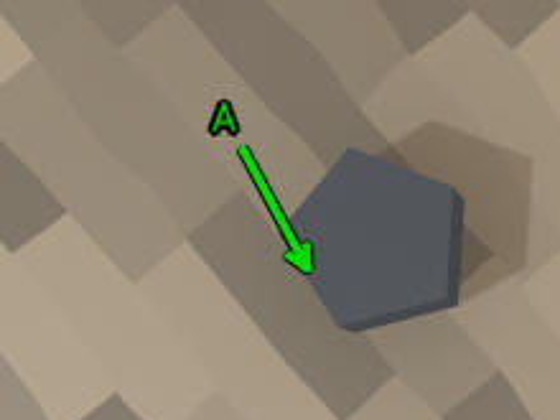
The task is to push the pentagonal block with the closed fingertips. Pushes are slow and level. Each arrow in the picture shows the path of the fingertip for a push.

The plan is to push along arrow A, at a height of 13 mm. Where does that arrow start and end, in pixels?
From [243, 149] to [307, 268]

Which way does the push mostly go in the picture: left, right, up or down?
down

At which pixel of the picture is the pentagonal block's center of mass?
[380, 243]

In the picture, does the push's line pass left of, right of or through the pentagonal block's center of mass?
Left of it

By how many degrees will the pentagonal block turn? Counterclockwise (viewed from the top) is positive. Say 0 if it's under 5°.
39
